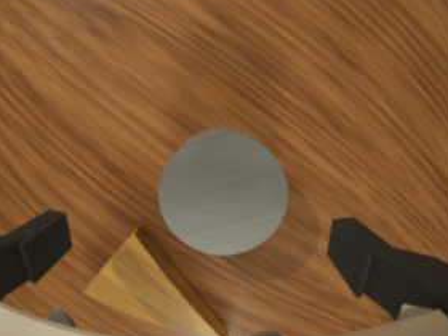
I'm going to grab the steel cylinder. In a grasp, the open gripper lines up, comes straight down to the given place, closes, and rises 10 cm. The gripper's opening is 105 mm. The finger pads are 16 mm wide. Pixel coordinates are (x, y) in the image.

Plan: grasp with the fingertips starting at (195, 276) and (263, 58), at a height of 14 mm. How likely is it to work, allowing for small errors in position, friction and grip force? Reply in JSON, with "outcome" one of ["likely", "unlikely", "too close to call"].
{"outcome": "likely"}
